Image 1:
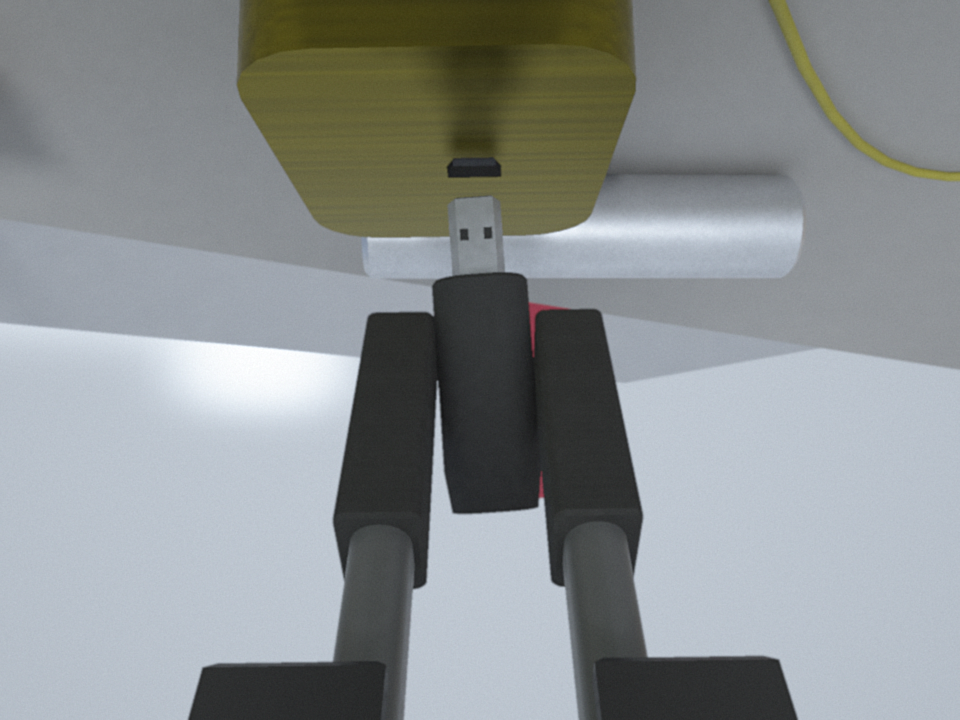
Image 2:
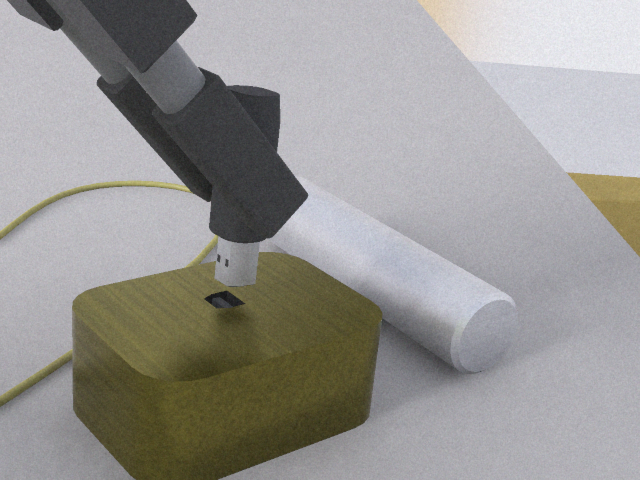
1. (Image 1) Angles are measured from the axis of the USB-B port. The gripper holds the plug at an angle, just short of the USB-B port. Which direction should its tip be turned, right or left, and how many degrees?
Right, 3 degrees

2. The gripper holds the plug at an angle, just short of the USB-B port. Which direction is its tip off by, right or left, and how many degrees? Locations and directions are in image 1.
Left, 3 degrees

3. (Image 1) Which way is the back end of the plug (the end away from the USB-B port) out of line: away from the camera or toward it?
Away from the camera

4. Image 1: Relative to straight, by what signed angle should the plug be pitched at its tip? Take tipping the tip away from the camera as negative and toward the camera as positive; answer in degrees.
-5°

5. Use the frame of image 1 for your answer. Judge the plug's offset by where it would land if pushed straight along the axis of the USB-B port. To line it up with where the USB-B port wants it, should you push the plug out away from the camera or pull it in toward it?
Pull in
